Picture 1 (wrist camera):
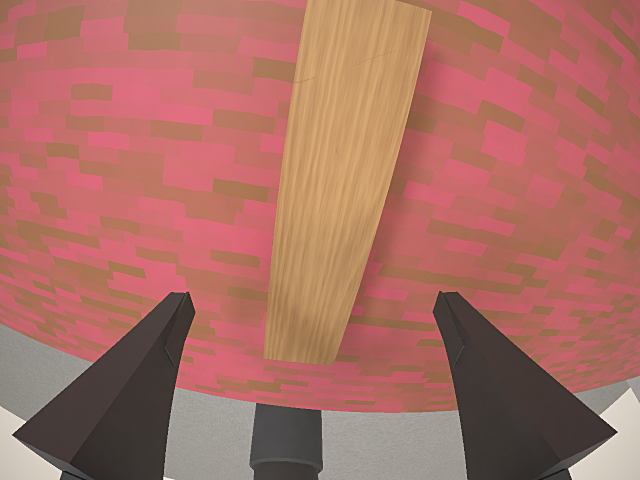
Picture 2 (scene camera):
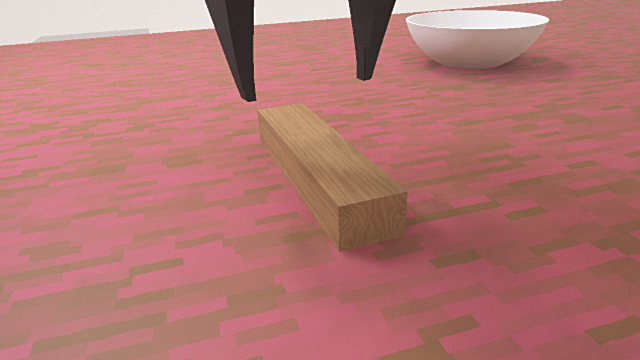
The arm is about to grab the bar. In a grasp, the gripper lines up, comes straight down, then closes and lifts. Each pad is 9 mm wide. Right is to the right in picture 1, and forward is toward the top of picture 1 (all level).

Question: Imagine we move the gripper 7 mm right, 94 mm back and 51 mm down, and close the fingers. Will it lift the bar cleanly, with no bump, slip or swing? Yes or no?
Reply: No

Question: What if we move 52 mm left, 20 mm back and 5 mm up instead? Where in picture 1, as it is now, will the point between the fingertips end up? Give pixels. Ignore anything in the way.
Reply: (170, 350)

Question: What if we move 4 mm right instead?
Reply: (326, 304)

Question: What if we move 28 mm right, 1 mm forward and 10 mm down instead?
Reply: (399, 279)

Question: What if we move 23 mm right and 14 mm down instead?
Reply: (383, 273)
